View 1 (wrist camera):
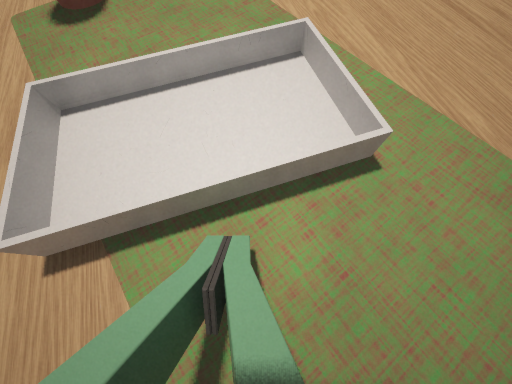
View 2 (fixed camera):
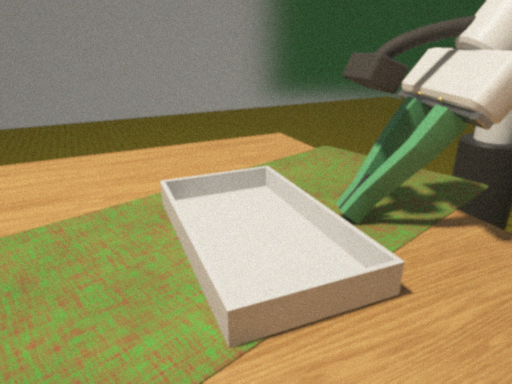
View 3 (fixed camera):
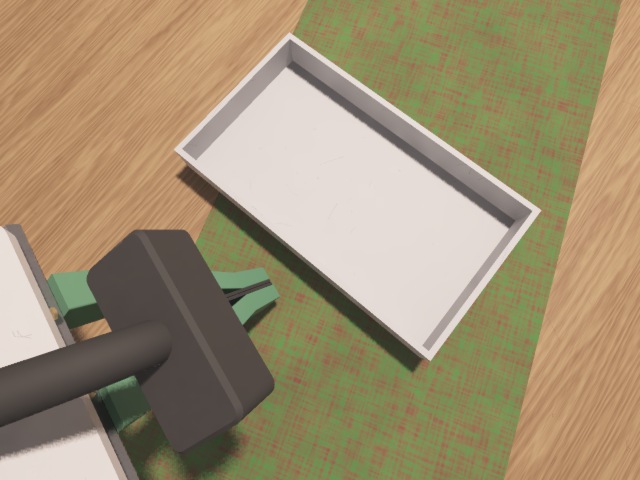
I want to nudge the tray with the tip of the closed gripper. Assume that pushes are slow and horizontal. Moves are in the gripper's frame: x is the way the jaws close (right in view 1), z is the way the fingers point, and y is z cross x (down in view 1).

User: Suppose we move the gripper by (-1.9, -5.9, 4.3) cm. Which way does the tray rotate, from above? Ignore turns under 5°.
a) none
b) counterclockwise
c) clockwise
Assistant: a

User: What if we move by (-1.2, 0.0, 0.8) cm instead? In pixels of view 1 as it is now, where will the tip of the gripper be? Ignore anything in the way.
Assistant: (211, 245)
